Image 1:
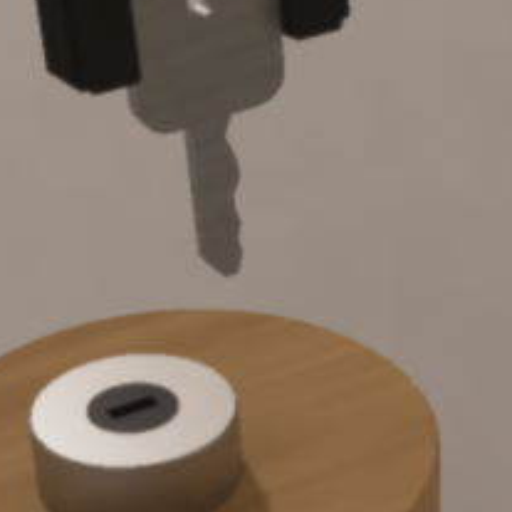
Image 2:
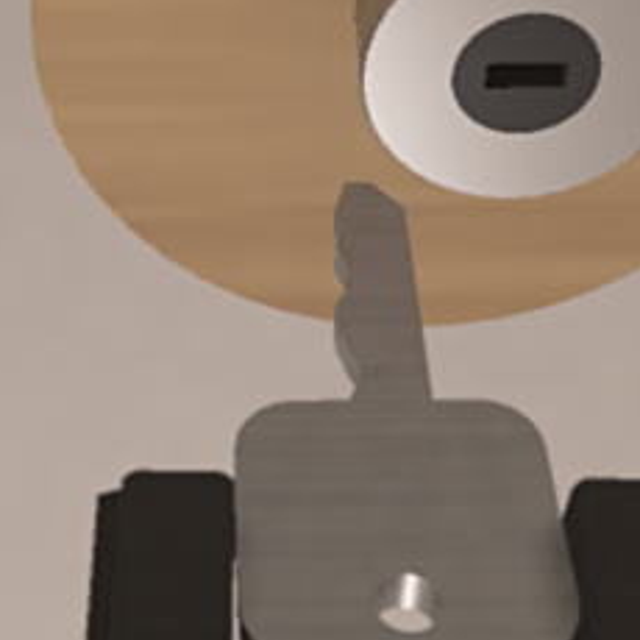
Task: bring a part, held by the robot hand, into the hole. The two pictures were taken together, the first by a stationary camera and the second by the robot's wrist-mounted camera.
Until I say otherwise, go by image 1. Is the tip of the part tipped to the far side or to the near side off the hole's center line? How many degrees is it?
1 deg to the far side
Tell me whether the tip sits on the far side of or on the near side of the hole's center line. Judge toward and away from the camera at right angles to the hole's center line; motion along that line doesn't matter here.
Far side
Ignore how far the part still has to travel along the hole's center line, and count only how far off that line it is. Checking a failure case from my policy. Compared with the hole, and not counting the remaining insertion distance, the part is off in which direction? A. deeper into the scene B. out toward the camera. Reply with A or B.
A
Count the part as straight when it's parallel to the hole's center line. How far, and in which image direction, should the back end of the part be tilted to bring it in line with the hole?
2° to the right
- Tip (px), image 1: (227, 271)
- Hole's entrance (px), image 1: (132, 407)
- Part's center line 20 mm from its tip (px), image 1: (212, 135)
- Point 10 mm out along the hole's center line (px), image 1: (126, 344)
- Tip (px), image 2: (356, 194)
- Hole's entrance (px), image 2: (526, 75)
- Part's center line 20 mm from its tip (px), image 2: (378, 384)
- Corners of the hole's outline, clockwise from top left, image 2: (486, 63), (569, 61), (565, 87), (483, 88)
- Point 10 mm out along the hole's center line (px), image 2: (540, 149)
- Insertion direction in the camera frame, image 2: [0.03, -0.72, 0.70]
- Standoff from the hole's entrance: 1.67 cm
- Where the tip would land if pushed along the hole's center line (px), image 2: (349, 66)
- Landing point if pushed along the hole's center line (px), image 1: (235, 378)
